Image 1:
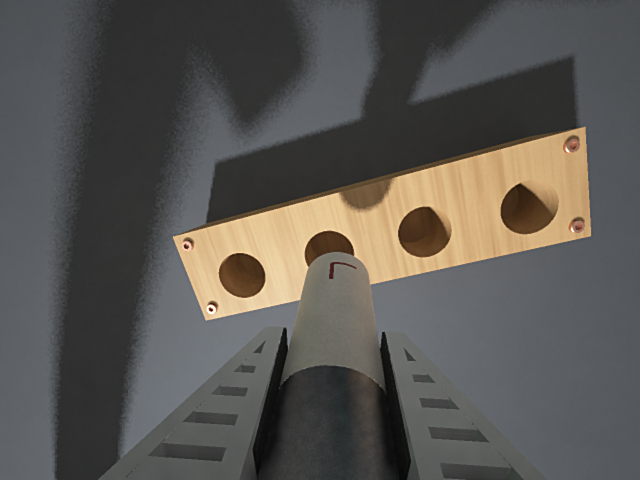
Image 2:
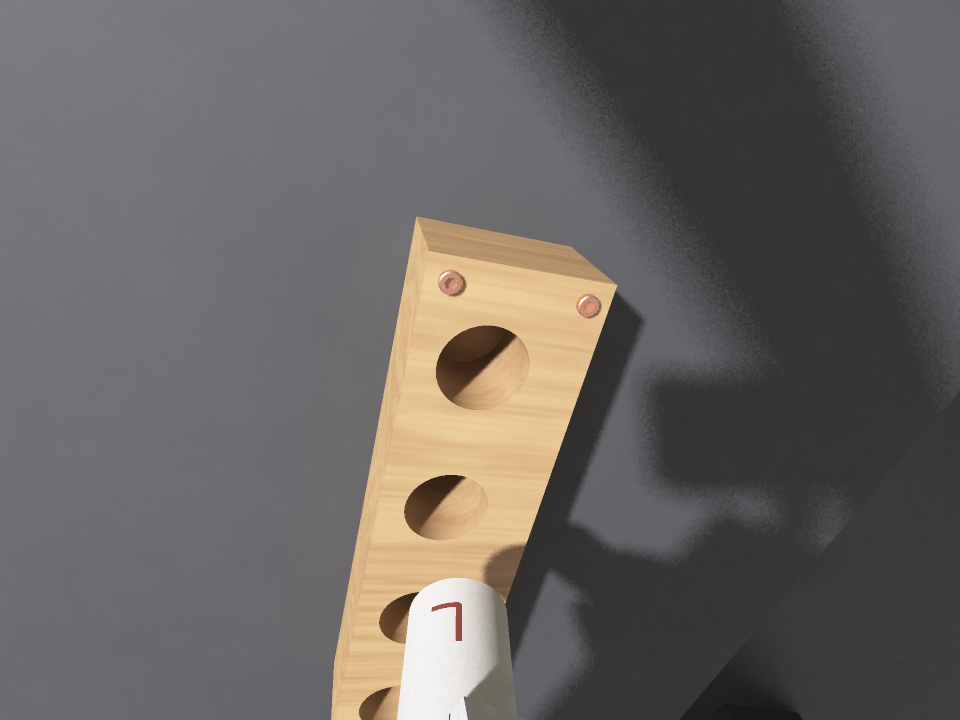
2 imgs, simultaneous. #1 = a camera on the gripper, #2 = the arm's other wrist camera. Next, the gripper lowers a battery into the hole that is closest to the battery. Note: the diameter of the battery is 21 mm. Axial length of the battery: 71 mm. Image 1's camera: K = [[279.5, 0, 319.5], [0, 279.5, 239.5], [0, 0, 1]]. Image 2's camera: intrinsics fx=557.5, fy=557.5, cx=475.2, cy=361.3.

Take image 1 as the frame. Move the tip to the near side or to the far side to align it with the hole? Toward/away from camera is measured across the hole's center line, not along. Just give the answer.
far side

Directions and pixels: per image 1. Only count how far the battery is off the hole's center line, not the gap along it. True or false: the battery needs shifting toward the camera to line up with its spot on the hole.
False
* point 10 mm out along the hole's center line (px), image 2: x=451, y=536

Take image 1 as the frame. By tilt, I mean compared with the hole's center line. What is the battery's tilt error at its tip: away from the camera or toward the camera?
The tip is off by 10° toward the camera.
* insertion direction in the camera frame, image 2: [-0.17, -0.45, 0.87]
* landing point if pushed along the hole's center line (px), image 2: x=441, y=519
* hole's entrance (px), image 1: x=329, y=255
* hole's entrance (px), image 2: x=446, y=508
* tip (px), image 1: x=337, y=279
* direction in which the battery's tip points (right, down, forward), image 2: [-0.02, -0.37, 0.93]
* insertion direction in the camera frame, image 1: [0.07, -0.24, 0.97]
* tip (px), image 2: x=458, y=614
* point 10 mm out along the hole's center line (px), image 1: x=328, y=262
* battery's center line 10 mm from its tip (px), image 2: x=457, y=654
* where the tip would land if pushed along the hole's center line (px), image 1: x=338, y=254

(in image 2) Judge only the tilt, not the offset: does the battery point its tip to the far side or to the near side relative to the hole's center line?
far side

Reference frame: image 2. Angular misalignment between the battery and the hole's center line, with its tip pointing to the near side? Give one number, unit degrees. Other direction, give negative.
-6
